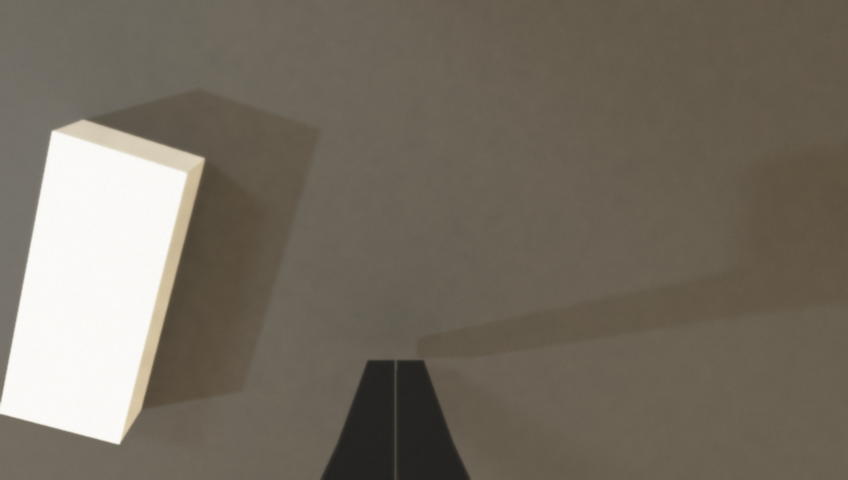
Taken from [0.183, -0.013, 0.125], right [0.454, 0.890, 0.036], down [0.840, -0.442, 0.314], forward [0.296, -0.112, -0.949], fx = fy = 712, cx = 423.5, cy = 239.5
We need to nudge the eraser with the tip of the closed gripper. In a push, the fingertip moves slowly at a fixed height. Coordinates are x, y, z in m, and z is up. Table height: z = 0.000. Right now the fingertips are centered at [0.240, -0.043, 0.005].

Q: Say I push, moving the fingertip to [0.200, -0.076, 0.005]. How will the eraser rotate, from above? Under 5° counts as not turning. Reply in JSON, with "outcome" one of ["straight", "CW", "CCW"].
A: {"outcome": "CCW"}

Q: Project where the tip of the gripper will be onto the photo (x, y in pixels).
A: [127, 268]

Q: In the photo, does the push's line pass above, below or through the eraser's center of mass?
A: Above it

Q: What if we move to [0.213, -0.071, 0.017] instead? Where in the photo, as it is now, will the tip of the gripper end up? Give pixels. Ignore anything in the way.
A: [169, 347]

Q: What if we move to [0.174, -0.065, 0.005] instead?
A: [90, 107]
